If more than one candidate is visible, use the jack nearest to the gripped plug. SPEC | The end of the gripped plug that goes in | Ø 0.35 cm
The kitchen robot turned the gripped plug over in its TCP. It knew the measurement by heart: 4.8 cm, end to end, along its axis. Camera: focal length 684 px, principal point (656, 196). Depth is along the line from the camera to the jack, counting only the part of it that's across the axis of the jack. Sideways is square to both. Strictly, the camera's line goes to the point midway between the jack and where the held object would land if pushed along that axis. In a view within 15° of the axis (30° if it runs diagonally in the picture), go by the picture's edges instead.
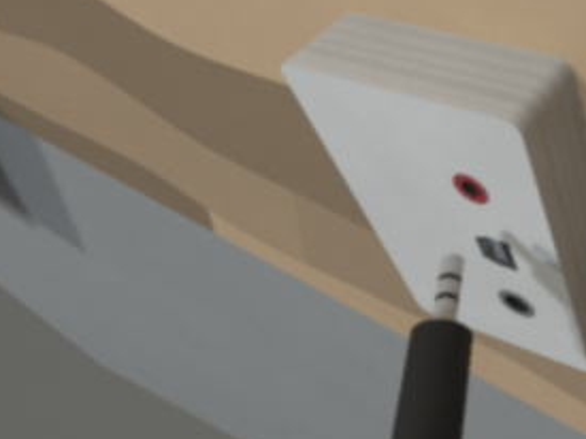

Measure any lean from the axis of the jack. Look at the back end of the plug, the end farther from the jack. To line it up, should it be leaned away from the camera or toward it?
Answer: Away
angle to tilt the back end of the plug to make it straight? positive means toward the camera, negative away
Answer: -17.9°
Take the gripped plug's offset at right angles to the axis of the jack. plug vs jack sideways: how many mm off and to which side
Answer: 5 mm, right
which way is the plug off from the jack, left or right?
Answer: right
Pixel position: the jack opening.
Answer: (470, 189)
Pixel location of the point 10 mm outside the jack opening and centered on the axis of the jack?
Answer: (435, 232)
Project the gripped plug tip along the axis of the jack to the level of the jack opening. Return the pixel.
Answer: (493, 206)
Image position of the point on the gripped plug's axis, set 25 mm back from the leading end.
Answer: (431, 406)
